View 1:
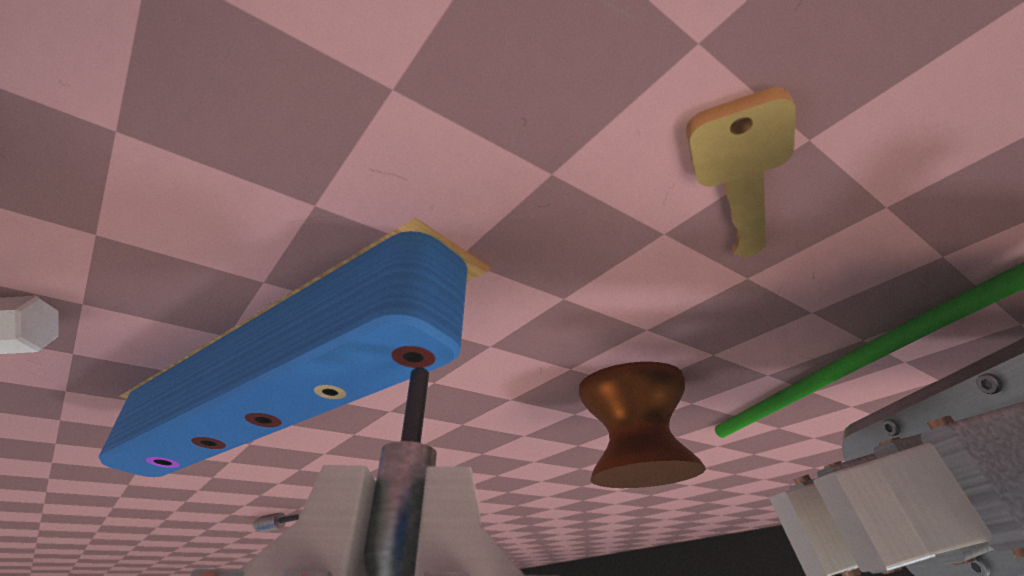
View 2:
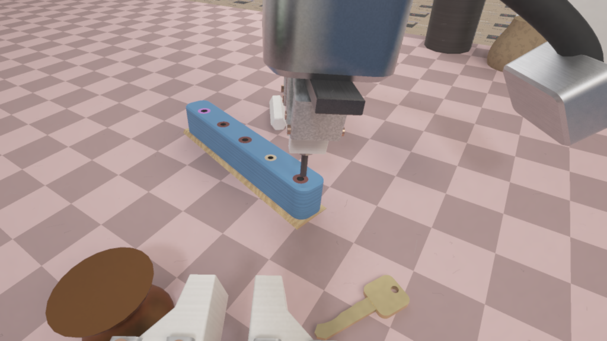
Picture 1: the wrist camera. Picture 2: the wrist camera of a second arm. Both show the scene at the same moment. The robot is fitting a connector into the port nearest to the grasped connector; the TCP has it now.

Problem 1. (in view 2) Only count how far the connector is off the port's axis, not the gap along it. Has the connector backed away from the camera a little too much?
No
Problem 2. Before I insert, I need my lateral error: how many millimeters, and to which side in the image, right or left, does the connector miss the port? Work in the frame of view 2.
1.5 mm, right
